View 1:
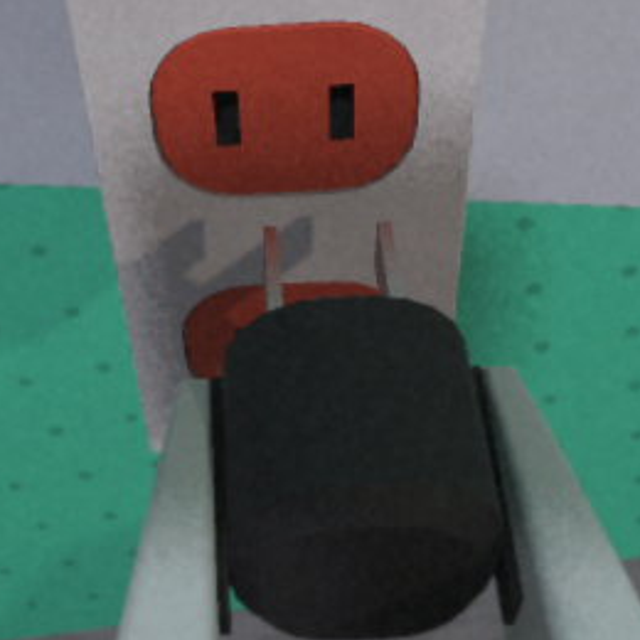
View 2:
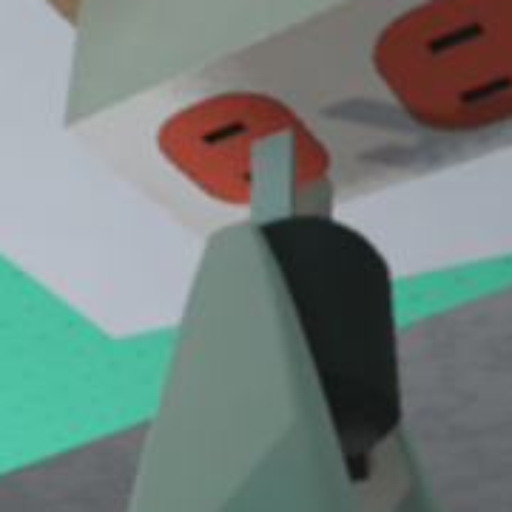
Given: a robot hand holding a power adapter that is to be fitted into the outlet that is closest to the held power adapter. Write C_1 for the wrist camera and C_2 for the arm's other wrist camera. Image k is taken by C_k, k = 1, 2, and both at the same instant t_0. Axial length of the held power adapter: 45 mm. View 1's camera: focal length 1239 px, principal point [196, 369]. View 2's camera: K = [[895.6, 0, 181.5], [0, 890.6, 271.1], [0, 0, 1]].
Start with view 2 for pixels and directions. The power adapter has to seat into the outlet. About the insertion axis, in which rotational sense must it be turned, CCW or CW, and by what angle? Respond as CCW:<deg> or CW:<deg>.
CCW:2.3
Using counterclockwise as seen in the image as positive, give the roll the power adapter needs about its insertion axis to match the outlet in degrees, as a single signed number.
2.3
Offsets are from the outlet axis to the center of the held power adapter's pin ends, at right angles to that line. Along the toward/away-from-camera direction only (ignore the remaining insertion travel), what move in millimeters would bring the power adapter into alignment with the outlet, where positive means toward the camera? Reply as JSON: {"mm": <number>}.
{"mm": -9.2}
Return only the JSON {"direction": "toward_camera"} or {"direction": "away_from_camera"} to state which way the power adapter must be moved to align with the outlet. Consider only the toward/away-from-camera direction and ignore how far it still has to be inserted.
{"direction": "away_from_camera"}
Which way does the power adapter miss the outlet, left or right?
right
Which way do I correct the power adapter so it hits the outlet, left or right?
left
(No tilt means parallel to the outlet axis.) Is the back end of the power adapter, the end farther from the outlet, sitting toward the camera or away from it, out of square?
Toward the camera
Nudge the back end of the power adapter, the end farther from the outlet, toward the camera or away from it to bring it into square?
Away from it
